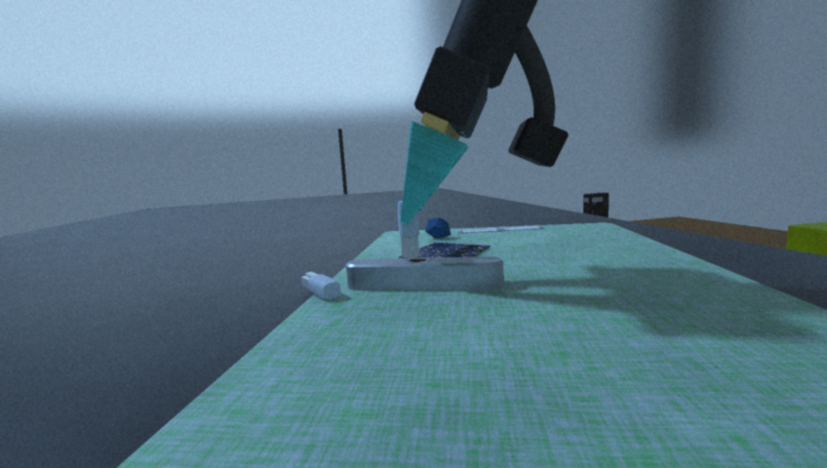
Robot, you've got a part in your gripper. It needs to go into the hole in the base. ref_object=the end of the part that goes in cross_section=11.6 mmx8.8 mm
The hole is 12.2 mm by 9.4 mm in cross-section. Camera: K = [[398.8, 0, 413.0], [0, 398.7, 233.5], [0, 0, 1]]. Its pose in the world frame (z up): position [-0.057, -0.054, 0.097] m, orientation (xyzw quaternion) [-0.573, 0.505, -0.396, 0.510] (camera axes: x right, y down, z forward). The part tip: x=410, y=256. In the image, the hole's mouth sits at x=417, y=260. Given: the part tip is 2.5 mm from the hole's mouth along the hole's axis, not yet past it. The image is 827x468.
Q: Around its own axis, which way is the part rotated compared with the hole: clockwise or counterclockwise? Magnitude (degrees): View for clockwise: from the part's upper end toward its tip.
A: Unclear from this view: somewhere between 24° clockwise and 6° counterclockwise. I'd look again from closer, or from another side.
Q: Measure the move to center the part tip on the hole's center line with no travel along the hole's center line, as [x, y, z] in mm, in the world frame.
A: [-2.4, -5.1, 0.0]
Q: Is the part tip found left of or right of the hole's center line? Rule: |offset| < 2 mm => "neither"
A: left
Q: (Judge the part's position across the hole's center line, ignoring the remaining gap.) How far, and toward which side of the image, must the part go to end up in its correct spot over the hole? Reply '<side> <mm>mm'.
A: right 5mm
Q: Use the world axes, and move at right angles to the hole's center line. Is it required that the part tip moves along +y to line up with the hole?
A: no
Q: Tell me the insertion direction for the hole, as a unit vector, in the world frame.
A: [0.00, 0.00, -1.00]
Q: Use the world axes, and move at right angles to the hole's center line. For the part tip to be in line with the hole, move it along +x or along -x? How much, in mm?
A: Can't tell exactly from this view: somewhere between 10 mm -x and 1 mm +x. A closer look or another angle would help.
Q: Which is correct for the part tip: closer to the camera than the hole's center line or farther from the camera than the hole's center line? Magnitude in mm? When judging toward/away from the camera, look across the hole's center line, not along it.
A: Hard to tell from this view: somewhere between 1 mm farther and 15 mm farther. A closer look or another angle would help.
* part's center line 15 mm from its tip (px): x=409, y=235
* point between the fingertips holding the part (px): x=406, y=221
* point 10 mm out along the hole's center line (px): x=416, y=246
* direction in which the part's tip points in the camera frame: [0.06, 0.98, 0.17]
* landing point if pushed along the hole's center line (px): x=411, y=259
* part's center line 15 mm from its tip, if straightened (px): x=409, y=235
